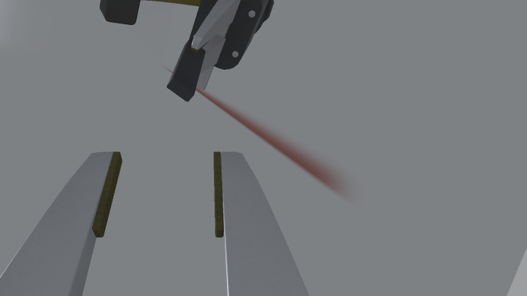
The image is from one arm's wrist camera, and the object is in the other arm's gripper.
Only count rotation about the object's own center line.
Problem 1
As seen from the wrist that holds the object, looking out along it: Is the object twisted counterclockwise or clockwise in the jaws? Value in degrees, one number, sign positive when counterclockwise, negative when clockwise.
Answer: +19
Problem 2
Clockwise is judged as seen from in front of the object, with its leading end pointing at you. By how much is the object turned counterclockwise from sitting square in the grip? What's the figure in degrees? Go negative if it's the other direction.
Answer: -19
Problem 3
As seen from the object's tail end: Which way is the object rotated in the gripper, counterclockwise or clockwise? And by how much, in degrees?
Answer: 19 degrees counterclockwise
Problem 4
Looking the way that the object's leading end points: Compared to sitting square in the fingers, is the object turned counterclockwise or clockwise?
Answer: Counterclockwise
